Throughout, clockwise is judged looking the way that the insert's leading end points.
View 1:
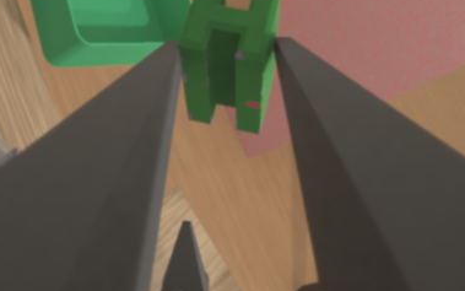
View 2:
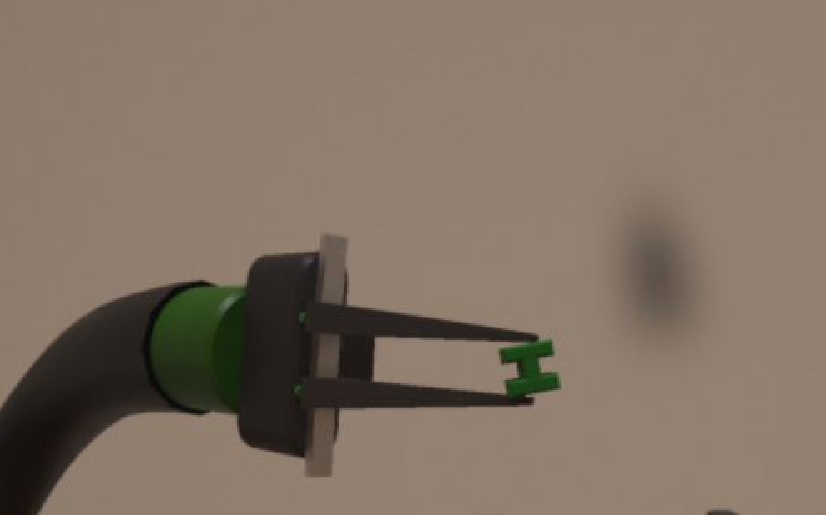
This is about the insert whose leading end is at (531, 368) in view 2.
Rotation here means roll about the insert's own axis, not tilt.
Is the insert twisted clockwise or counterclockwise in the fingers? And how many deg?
clockwise, 15 deg
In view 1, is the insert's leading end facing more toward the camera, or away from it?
away
